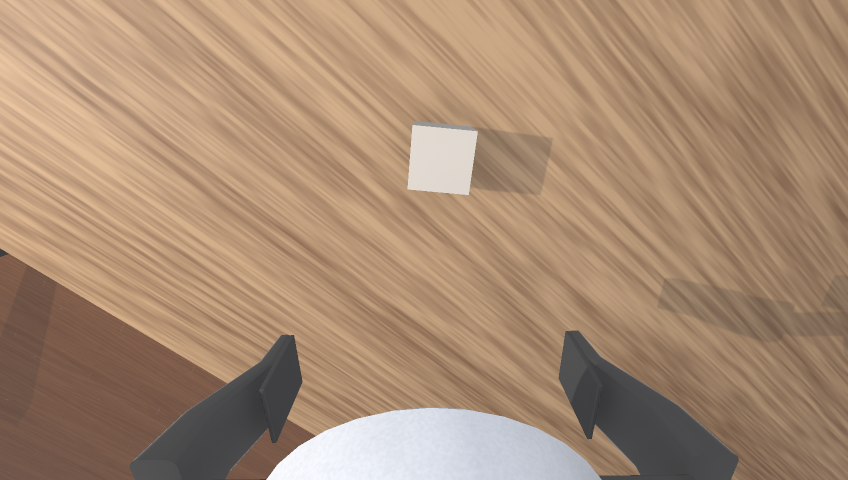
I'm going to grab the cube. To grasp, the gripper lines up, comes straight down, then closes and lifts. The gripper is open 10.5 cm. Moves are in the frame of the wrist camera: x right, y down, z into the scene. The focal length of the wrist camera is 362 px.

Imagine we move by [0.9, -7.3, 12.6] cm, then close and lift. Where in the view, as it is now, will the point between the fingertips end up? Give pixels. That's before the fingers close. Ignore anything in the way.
[438, 204]

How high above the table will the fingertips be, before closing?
1.2 cm

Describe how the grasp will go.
The fingers miss it, and close on air.
